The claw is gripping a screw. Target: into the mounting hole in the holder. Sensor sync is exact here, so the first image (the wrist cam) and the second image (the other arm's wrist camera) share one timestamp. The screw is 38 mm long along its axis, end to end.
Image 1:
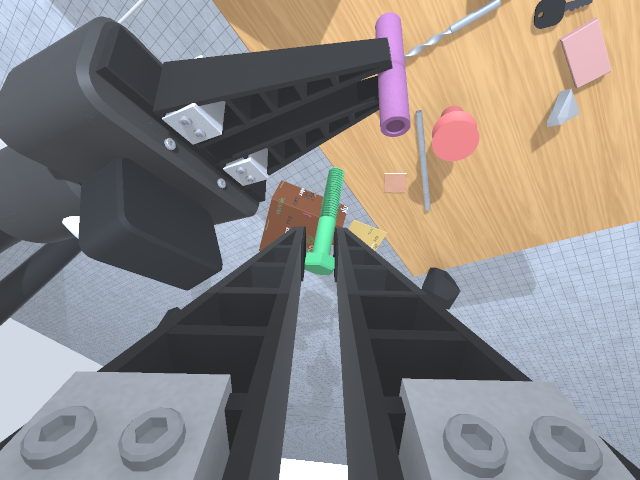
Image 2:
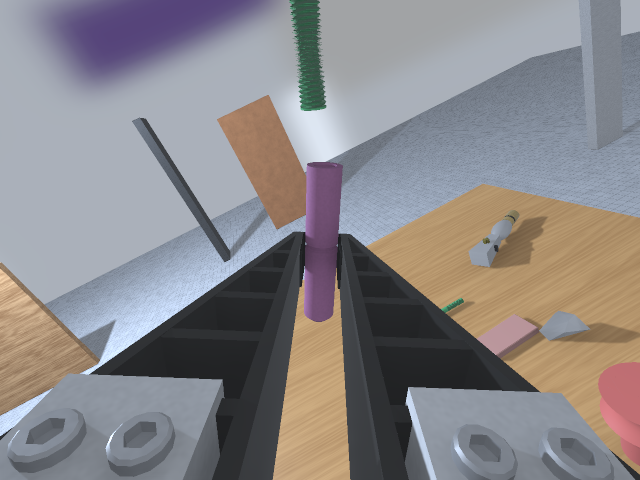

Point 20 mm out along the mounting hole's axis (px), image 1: (398, 173)
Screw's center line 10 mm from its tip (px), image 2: (309, 55)
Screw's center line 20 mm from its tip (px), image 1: (327, 219)
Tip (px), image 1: (336, 172)
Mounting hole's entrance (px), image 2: (324, 165)
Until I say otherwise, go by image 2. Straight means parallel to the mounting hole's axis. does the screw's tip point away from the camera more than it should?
yes
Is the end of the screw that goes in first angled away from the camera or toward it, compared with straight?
away
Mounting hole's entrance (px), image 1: (395, 127)
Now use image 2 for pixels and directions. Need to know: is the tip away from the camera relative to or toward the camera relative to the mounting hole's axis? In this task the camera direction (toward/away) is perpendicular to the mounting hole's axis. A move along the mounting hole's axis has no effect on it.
Toward
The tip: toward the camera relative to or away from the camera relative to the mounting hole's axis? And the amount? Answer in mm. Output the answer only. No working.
21.7 mm toward
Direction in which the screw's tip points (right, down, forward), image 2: [0.08, 0.85, 0.51]
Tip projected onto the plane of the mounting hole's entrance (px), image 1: (336, 136)
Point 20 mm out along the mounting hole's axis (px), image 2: (327, 91)
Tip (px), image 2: (313, 108)
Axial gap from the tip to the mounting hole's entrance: 16.0 mm
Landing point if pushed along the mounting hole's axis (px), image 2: (311, 181)
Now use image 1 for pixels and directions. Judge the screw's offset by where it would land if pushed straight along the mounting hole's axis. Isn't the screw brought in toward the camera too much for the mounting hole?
No
